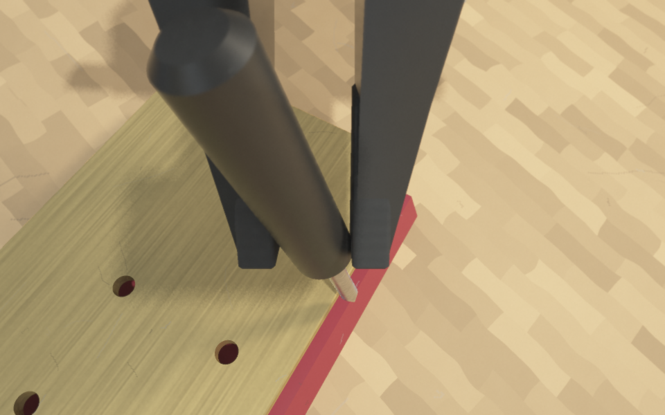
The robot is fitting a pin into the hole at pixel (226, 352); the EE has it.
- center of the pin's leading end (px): (353, 300)
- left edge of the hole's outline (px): (214, 352)
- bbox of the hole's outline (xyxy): [214, 340, 238, 364]
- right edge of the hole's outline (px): (238, 352)
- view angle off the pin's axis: 21°
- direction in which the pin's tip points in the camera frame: [0.23, 0.48, 0.85]
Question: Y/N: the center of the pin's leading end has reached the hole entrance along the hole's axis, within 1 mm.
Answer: yes
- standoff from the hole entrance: 0.0002 m
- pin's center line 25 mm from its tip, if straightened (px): (358, 265)
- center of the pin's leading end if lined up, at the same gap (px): (226, 352)
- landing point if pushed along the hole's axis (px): (353, 301)
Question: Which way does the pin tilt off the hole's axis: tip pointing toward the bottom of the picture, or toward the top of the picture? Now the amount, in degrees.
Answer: 2° down
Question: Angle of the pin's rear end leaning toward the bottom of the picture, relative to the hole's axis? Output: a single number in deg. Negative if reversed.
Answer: -2
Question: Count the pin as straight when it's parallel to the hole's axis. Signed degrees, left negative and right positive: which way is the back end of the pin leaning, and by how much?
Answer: -13°
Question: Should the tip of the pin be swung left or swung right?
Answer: It should be swung left.
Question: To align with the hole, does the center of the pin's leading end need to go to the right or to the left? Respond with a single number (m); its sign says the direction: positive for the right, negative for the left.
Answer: -0.0306
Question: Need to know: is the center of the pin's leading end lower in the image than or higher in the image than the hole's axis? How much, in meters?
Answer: 0.0124 m higher
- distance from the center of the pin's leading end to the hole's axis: 0.0330 m
